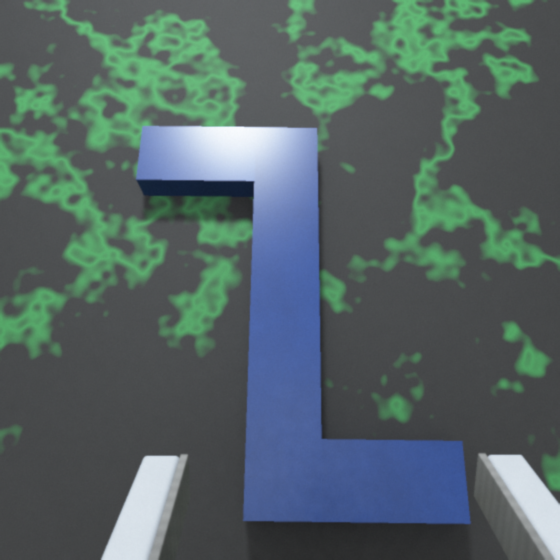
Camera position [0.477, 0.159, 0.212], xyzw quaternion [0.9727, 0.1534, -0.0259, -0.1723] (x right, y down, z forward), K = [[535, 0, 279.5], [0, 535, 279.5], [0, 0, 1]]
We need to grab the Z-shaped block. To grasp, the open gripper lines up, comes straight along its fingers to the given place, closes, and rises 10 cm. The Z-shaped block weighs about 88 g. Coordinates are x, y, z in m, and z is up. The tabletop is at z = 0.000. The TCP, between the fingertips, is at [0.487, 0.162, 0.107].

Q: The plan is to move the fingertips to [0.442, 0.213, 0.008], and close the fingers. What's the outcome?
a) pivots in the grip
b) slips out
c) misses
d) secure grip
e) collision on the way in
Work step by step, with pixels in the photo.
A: Open fingertips: [169, 309] and [302, 309]
Their height above the table: 0.008 m
Way in: a finger hits the Z-shaped block at [306, 327].
Answer: e

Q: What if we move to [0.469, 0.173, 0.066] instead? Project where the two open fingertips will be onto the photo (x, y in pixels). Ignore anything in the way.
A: [166, 414] and [365, 413]

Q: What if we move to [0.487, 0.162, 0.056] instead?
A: [218, 475] and [411, 474]

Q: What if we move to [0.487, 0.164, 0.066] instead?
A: [217, 467] and [422, 466]

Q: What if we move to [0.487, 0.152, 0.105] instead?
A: [171, 530] and [461, 529]
